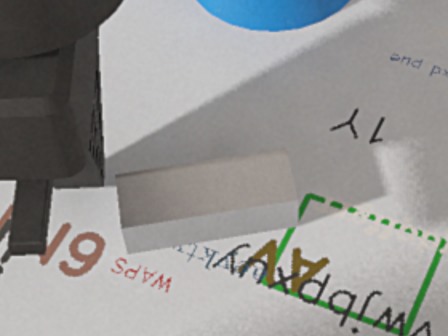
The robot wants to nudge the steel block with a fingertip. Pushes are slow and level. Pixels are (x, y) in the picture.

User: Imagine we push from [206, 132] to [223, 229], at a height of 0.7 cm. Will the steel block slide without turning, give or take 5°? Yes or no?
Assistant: No
